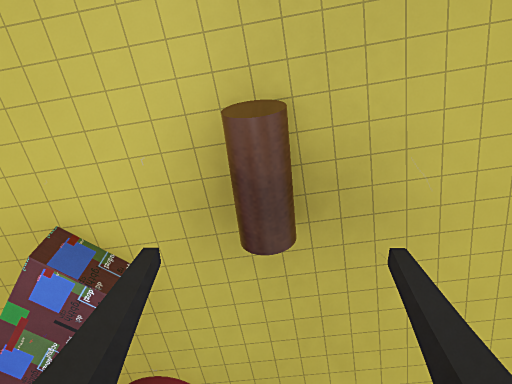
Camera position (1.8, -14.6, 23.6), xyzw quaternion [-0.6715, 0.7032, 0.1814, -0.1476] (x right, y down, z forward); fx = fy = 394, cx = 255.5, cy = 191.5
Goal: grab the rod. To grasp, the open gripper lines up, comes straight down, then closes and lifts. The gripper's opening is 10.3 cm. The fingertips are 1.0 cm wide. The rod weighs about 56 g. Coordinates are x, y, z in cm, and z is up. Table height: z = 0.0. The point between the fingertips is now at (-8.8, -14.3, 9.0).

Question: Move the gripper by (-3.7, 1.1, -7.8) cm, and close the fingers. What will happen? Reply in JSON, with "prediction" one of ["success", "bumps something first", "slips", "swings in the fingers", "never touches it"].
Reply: {"prediction": "success"}

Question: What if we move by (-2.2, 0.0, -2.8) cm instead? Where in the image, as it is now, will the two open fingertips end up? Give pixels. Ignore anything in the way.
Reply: (179, 257) and (370, 258)

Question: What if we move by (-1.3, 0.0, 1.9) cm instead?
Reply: (153, 306) and (397, 308)
